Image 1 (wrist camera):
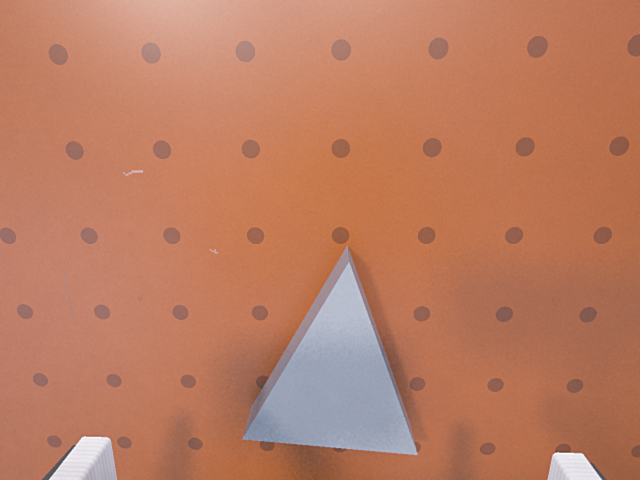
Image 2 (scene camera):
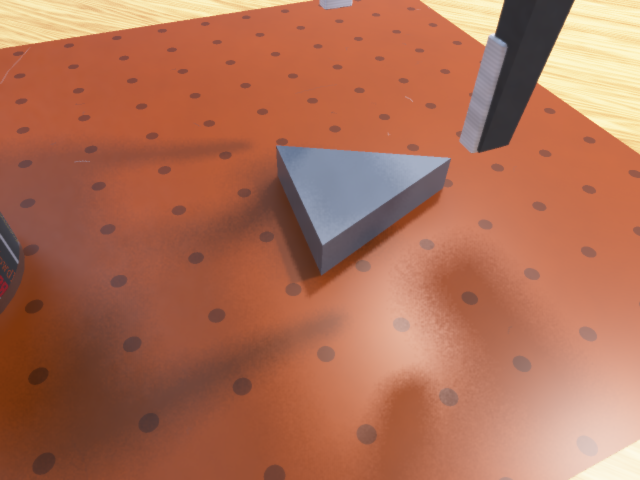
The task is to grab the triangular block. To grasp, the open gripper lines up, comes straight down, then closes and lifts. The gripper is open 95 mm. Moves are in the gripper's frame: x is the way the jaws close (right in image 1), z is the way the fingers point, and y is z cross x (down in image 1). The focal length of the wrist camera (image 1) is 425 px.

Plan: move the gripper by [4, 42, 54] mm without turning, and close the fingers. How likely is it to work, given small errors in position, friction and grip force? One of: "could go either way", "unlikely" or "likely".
could go either way

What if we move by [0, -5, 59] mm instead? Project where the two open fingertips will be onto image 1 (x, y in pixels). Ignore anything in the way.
[196, 318] and [468, 324]
